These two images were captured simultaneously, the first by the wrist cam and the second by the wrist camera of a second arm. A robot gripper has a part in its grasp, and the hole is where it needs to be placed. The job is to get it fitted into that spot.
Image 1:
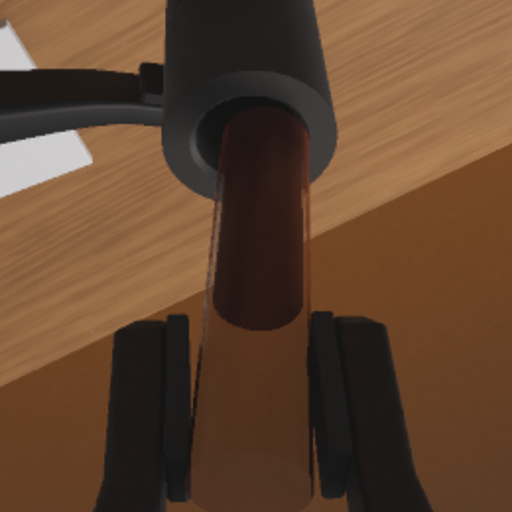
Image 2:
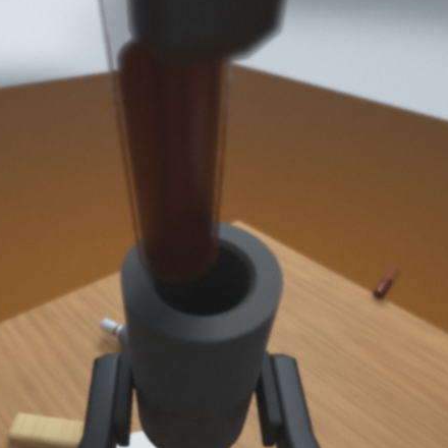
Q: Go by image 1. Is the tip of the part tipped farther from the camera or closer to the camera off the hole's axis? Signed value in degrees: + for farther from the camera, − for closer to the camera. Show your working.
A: Tip at [265, 138]
50 mm back along its center line: [250, 461]
If it were straight, that would be at [298, 479]
The difference has a component of 17.8 px closer to the camera
At about 5.36 px/mm, that's 17.8 / 5.36 = 3.3 mm
Its tail end leans asin(3.3 / 50) = 4° that way, so its tip points farther from the camera
=> 4

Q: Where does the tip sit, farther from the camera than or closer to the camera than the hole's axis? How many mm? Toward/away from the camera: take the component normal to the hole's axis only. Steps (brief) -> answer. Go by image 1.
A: Image 1: tip at [265, 138], hole at [249, 142]
Image 2: tip at [177, 254], hole at [201, 273]
Let g be the gap along the axis, d the offset away from image 1's camera, and s the offset to the right in image 1
s ≈ 2.2 mm
In image 1 it looks -0.4 mm out along the axis: 0.65 g + 0.76 d - 0.01 s = -0.4
In image 2 it looks -3.7 mm across the axis (right is positive): 0.91 d - 0.41 s = -3.7
Solving: g = 3.0 mm, d = -3.1 mm
=> 3.1 mm closer

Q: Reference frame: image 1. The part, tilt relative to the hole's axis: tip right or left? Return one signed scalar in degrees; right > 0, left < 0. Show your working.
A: Tip at [265, 138]
50 mm back along its center line: [250, 461]
If it were straight, that would be at [298, 479]
The difference has a component of 46.1 px left
At about 10.66 px/mm, that's 46.1 / 10.66 = 4.3 mm
Its tail end leans asin(4.3 / 50) = 5° that way, so its tip points right
=> 5

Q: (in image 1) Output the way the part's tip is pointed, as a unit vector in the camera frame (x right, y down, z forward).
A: [0.07, -0.65, 0.76]

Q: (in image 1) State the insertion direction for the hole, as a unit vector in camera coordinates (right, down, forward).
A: [-0.02, -0.69, 0.72]

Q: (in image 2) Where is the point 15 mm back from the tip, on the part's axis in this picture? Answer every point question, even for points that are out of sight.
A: [174, 176]

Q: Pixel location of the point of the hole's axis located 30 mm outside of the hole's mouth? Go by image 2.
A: [215, 74]

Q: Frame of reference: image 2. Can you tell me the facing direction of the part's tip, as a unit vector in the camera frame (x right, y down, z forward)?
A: [0.03, 0.55, 0.83]

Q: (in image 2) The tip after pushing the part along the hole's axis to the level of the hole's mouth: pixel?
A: [177, 268]

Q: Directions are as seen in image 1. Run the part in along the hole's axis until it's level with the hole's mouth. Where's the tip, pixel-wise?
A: [264, 124]
